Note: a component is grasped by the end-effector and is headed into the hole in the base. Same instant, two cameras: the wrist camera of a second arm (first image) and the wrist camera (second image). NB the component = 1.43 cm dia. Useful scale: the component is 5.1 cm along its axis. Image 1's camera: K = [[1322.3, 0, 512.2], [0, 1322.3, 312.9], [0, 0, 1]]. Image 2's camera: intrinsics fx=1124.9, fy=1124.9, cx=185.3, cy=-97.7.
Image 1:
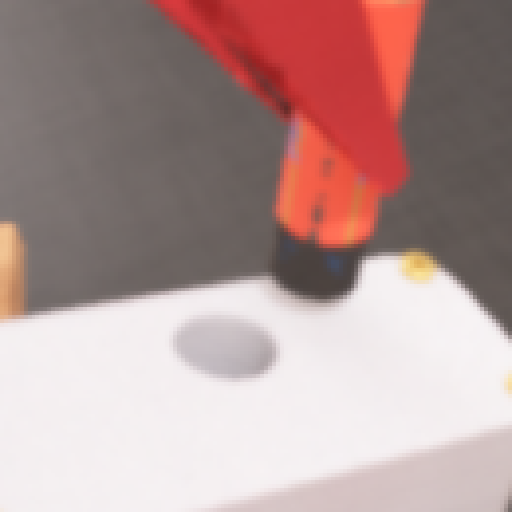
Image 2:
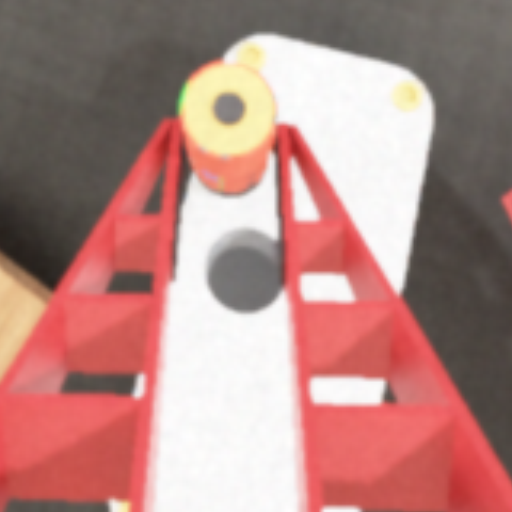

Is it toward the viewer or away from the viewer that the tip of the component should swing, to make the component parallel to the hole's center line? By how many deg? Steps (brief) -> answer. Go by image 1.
Tip at x=314, y=275
20 mm back along its center line: x=335, y=166
If it were straight, that would be at x=339, y=165
The difference has a component of 1.8 px toward the viewer
At about 3.43 px/mm, that's 1.8 / 3.43 = 0.5 mm
Its rear end leans asin(0.5 / 20) = 1° that way, so its tip points away from the viewer
Answer: 1° toward

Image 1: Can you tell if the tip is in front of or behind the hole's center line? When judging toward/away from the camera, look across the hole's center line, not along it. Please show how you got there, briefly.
Tip at x=314, y=275, hole at x=226, y=346
Gap along the axis ≈ 4.0 mm
Pushed straight in, it lands at x=309, y=296
Its miss has a component of 65.4 px away from the viewer
Scale that way ≈ 4.0 px/mm
Offset = 65.4 / 4.0 = 16.4 mm
Answer: behind
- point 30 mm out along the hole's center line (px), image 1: x=260, y=170
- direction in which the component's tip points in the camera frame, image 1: [-0.24, 0.78, 0.58]
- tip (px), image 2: x=230, y=160
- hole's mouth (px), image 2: x=245, y=270
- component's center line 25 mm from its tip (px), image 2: x=229, y=137
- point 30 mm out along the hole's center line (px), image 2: x=248, y=251
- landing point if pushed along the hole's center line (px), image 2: x=230, y=163

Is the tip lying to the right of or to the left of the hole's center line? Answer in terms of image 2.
left
